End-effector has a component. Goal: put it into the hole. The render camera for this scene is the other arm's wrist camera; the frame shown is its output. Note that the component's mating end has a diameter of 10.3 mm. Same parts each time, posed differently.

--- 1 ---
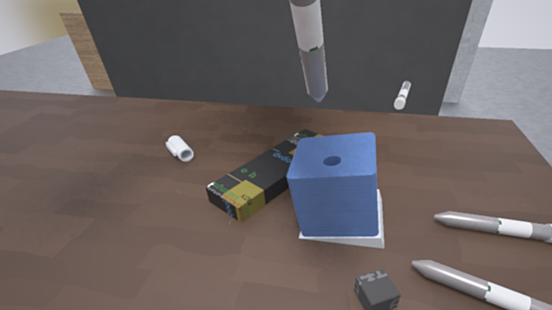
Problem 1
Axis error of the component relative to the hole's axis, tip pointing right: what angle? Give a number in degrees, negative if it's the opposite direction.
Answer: -1
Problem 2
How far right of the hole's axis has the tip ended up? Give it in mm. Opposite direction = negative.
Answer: -2.4
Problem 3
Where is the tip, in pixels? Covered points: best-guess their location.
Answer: x=318, y=100
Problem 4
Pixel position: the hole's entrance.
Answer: x=332, y=160
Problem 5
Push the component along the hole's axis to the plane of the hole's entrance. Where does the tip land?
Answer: x=328, y=162
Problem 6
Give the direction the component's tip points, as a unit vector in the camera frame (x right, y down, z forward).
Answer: [0.13, 0.31, 0.94]

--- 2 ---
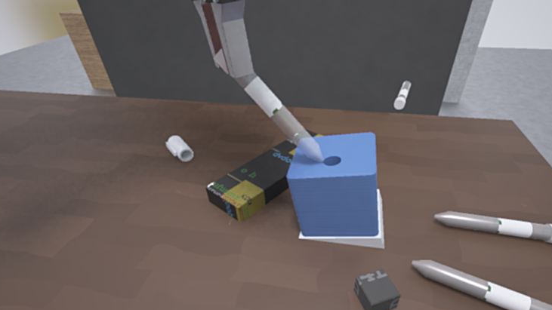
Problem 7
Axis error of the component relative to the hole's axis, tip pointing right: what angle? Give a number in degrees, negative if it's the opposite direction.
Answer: 31
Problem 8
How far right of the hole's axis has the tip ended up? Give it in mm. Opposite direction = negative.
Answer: -6.3
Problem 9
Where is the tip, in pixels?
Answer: x=321, y=161
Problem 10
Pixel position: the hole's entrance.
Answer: x=332, y=160
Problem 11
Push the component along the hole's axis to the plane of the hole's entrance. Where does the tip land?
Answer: x=322, y=162
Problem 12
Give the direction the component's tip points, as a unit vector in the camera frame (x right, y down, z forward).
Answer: [0.66, 0.68, 0.32]

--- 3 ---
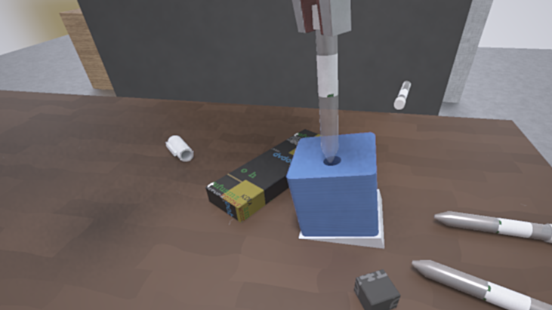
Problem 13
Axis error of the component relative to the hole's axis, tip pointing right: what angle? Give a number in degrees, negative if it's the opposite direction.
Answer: -6
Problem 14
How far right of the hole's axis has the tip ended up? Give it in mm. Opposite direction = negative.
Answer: -1.2
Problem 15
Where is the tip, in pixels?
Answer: x=330, y=161
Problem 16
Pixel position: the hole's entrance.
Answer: x=332, y=160
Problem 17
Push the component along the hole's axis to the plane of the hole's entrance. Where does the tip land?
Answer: x=330, y=161
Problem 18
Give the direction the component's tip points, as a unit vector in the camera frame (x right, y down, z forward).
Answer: [0.08, 0.84, 0.54]

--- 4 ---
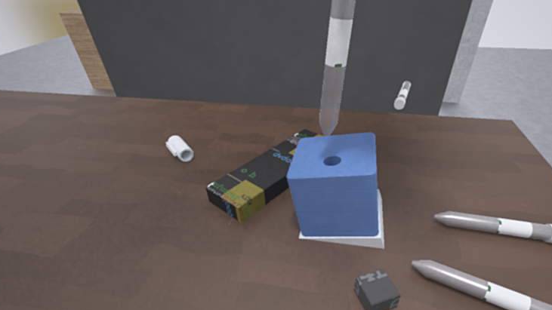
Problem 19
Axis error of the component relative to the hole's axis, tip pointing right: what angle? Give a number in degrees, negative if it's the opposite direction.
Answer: -14
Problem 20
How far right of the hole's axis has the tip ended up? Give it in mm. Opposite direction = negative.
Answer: -1.4
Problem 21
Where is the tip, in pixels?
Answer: x=326, y=136
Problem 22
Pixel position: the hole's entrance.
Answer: x=332, y=160
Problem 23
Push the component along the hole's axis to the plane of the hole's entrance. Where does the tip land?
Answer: x=329, y=161
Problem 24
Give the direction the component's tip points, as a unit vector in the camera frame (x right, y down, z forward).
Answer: [-0.07, 0.79, 0.61]

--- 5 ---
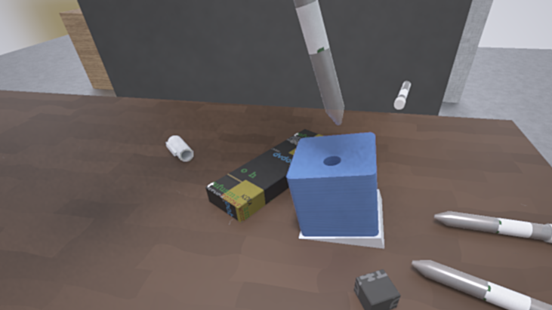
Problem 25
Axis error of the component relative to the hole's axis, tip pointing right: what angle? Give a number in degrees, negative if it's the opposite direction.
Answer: 8
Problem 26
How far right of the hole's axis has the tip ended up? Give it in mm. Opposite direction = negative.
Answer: 6.7
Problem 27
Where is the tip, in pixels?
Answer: x=339, y=124
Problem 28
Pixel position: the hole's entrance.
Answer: x=332, y=160
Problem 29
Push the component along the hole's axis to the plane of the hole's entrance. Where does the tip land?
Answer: x=343, y=159
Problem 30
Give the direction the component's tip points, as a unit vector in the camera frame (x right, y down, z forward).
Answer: [0.31, 0.78, 0.55]

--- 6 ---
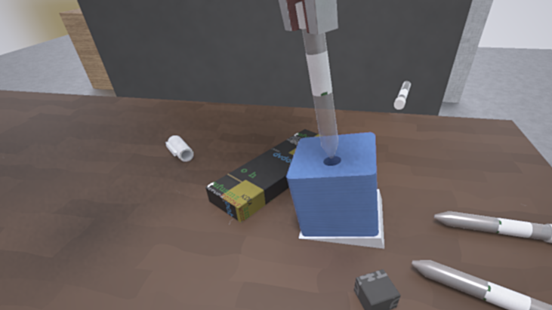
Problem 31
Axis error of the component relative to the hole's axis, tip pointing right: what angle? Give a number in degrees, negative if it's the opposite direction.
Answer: 0
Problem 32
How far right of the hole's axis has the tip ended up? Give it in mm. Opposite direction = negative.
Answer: 0.0
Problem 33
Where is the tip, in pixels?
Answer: x=331, y=157
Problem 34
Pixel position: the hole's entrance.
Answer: x=332, y=160
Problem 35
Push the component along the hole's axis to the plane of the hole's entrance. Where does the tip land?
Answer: x=332, y=160
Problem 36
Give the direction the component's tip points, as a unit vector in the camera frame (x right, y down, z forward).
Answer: [0.18, 0.78, 0.60]

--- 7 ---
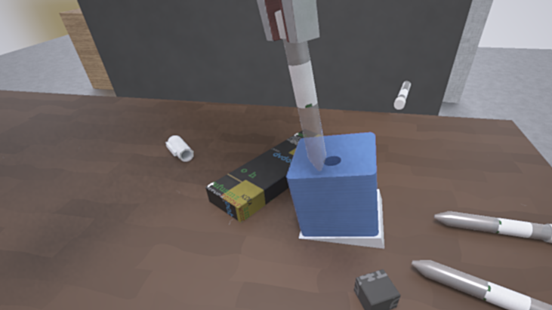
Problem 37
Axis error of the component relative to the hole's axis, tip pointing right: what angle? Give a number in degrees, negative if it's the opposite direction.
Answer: 1
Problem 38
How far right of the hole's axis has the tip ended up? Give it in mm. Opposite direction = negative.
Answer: -8.2
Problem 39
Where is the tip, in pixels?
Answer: x=319, y=169
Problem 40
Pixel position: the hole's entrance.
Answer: x=332, y=160
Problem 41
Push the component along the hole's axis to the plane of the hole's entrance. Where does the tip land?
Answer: x=320, y=173
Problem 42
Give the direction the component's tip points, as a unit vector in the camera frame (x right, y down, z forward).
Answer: [0.19, 0.78, 0.60]

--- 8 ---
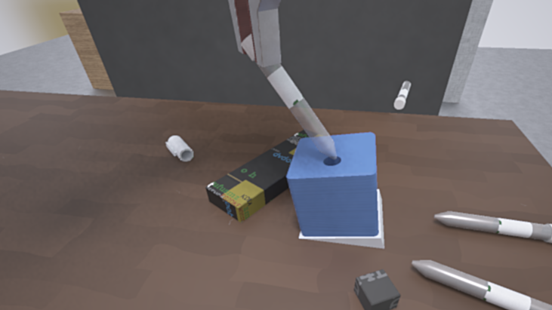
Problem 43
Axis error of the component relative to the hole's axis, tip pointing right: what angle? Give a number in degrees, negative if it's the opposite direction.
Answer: 26
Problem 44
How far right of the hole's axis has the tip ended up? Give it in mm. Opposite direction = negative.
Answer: 2.0
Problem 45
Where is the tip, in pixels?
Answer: x=335, y=158
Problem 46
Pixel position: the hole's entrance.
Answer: x=332, y=160
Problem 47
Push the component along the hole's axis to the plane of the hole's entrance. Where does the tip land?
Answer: x=335, y=159
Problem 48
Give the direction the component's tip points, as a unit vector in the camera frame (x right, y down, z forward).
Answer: [0.58, 0.75, 0.30]
